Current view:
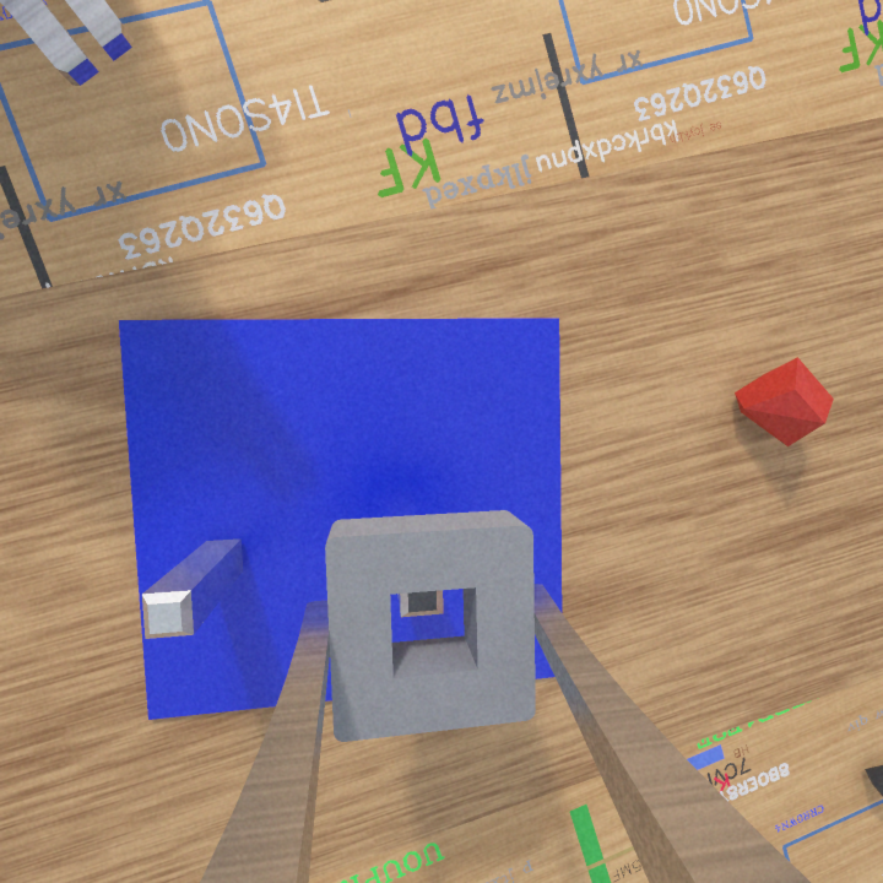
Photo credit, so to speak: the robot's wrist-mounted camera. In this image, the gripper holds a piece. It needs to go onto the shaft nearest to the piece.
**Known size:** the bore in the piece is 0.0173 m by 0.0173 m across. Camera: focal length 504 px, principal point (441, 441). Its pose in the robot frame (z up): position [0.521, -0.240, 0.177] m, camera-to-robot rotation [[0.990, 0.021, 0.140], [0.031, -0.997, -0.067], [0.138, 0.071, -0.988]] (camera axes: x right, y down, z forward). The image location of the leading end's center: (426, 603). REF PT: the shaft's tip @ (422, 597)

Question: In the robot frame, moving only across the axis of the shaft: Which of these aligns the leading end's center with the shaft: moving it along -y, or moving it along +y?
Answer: -y
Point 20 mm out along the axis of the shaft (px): (431, 632)
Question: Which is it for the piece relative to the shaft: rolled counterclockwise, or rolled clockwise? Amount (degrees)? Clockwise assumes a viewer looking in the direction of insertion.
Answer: 0°
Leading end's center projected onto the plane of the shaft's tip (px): (422, 587)
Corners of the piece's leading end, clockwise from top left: (331, 519), (512, 509), (515, 680), (338, 698)
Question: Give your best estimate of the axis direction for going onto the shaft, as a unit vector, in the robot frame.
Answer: [0.00, 0.00, -1.00]
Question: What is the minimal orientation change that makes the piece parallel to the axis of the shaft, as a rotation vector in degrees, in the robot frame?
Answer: [0, 0, 0]
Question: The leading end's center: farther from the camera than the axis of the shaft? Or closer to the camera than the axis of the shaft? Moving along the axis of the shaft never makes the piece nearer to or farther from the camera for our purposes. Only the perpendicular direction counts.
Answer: Closer
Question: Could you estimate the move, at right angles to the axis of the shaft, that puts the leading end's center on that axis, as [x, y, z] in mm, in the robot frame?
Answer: [0.1, -2.5, 0.0]
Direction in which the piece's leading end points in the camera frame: [-0.14, -0.07, 0.99]
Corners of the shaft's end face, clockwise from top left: (407, 584), (436, 582), (436, 610), (408, 612)
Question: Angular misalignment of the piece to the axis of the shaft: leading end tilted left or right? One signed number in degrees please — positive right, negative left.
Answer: 0
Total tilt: 0°
